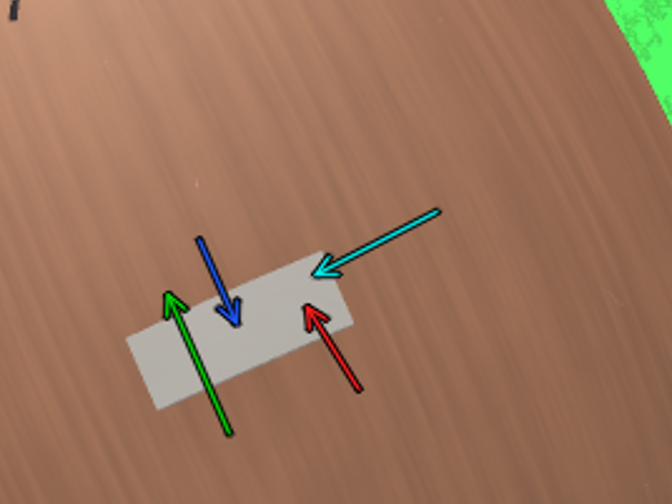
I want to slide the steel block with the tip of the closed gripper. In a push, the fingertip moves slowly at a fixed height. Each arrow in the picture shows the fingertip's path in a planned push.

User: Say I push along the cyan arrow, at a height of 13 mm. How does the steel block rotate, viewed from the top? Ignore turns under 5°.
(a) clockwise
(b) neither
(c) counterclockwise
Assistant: b
